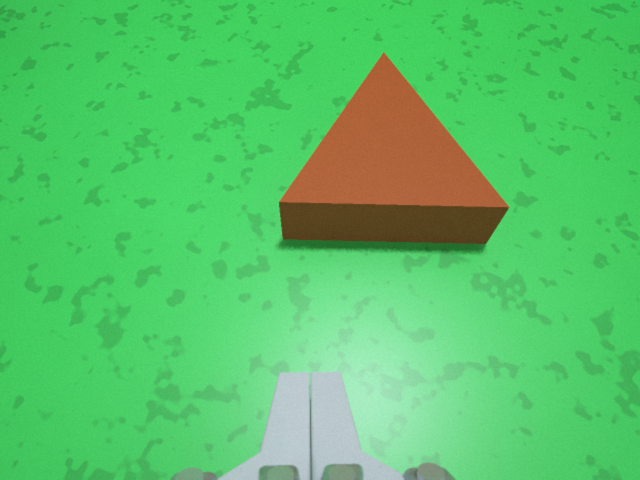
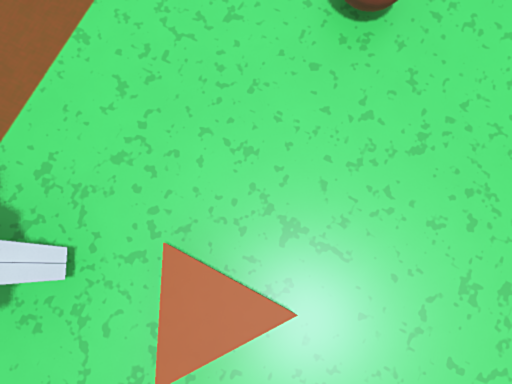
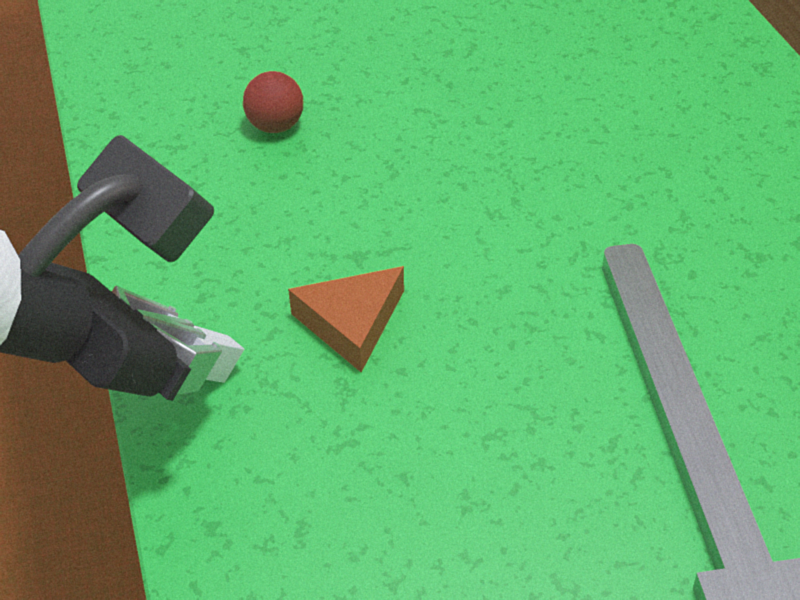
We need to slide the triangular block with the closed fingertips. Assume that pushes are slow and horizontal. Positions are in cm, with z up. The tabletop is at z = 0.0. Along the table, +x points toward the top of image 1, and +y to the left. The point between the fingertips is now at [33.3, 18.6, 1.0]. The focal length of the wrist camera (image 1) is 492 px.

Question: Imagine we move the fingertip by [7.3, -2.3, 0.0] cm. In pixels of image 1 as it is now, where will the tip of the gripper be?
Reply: [383, 183]

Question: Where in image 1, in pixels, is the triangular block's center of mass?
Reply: [385, 168]

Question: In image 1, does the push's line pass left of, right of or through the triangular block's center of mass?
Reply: Through it

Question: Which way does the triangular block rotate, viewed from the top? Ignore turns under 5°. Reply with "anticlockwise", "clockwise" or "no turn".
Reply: no turn

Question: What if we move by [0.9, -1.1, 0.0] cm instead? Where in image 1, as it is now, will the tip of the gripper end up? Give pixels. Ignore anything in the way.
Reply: [353, 379]

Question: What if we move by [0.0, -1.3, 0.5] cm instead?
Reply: [361, 413]

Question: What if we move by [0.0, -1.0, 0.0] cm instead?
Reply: [350, 415]

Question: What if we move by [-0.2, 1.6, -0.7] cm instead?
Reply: [251, 425]
